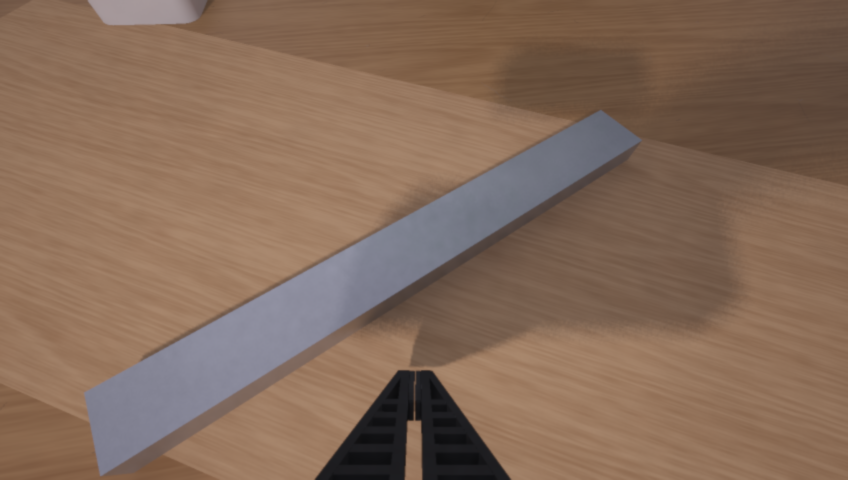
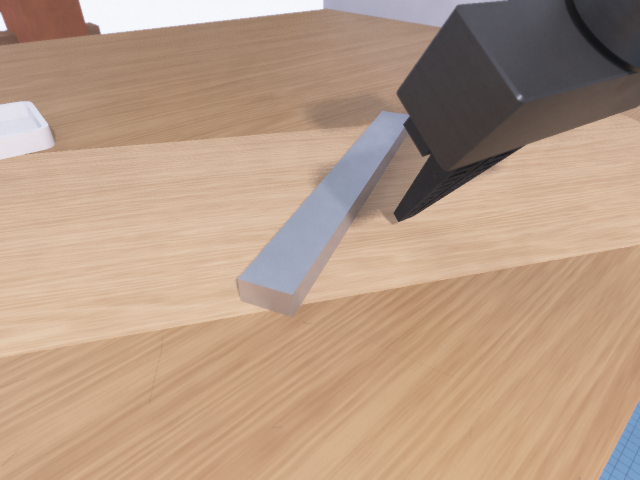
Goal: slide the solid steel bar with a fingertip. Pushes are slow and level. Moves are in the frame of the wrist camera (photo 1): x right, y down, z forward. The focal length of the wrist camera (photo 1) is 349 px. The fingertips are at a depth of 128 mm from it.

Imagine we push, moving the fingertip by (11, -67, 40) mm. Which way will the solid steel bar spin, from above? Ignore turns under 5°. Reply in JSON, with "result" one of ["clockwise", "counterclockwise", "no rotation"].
{"result": "no rotation"}
